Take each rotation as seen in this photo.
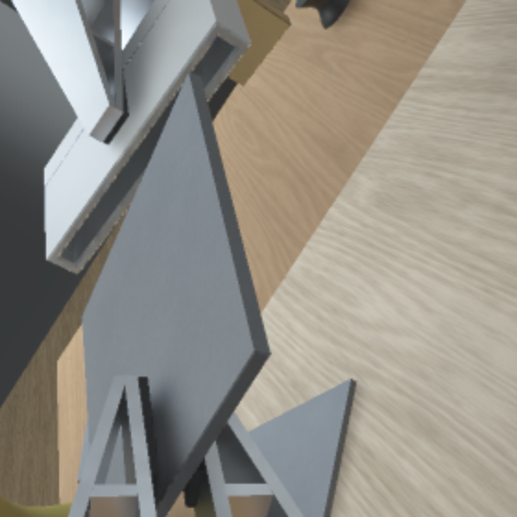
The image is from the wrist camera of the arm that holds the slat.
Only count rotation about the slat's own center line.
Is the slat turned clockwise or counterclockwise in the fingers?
clockwise
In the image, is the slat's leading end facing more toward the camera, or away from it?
away
